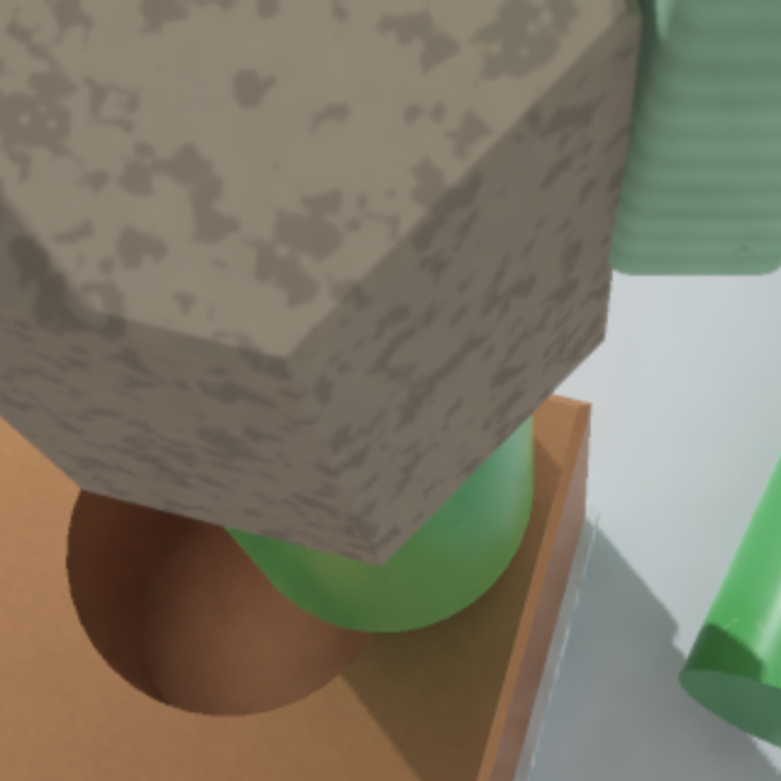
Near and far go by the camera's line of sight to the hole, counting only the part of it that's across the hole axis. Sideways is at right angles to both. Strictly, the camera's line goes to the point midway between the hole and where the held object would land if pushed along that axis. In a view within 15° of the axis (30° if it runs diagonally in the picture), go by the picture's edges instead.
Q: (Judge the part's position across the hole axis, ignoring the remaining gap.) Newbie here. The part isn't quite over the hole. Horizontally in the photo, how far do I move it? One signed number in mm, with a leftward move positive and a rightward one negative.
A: +13.9 mm
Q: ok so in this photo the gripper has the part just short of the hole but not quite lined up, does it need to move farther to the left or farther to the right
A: farther to the left
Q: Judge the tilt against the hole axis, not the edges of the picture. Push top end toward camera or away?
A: away
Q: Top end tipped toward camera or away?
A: toward
